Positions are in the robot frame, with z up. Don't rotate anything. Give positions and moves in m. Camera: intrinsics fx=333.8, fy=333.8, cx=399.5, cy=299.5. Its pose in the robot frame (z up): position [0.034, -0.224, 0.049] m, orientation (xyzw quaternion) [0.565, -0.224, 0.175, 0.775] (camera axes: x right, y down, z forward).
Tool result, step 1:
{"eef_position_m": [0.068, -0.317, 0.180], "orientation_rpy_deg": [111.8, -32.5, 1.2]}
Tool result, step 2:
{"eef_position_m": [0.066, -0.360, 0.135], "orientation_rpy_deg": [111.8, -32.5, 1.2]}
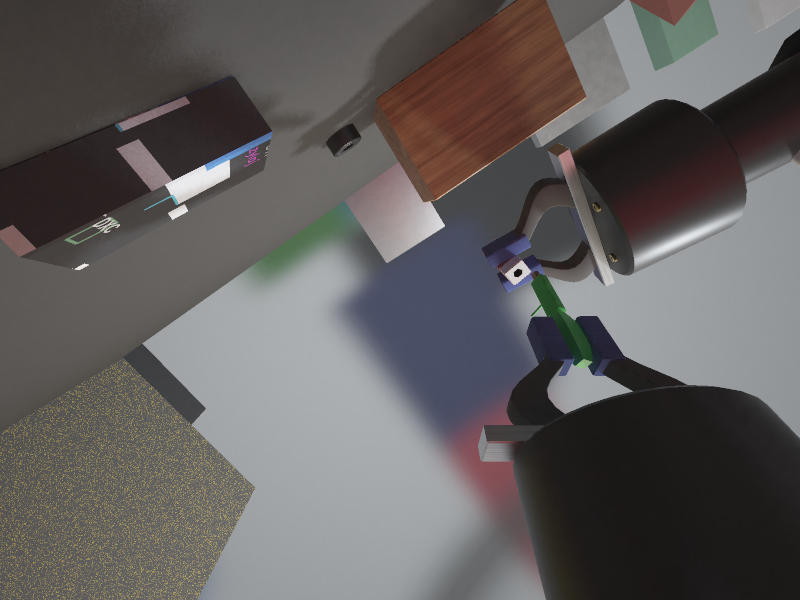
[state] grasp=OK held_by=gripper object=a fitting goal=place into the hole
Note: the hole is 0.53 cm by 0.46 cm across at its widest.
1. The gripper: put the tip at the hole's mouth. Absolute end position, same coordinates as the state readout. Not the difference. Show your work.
Now at [0.066, -0.360, 0.135]
Move by [-0.006, -0.009, -0.002]
x: 0.066 - 0.006 = 0.060
y: -0.360 - 0.009 = -0.369
z: 0.135 - 0.002 = 0.133
Answer: [0.060, -0.369, 0.133]

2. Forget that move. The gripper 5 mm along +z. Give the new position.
[0.066, -0.360, 0.140]

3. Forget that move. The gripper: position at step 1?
[0.068, -0.317, 0.180]
